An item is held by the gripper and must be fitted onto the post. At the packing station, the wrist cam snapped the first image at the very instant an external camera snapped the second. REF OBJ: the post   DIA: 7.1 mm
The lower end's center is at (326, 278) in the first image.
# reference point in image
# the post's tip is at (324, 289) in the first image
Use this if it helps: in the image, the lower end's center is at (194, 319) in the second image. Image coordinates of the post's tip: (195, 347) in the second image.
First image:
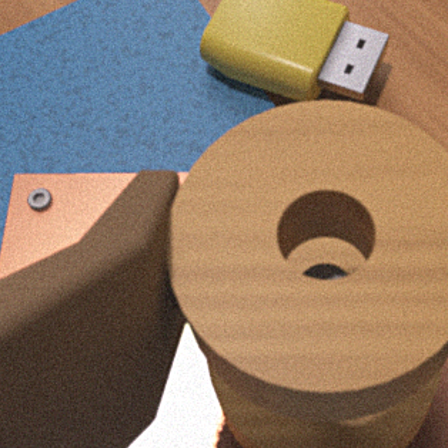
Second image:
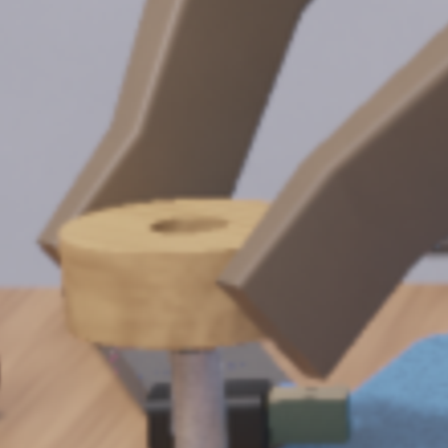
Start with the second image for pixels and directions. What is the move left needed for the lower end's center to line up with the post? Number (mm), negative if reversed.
0.0
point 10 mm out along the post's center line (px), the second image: (191, 274)
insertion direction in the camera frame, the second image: [0.04, 0.98, 0.21]
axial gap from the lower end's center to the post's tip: 3.8 mm
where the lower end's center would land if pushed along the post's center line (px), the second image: (195, 347)
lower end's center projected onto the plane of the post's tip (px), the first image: (325, 289)
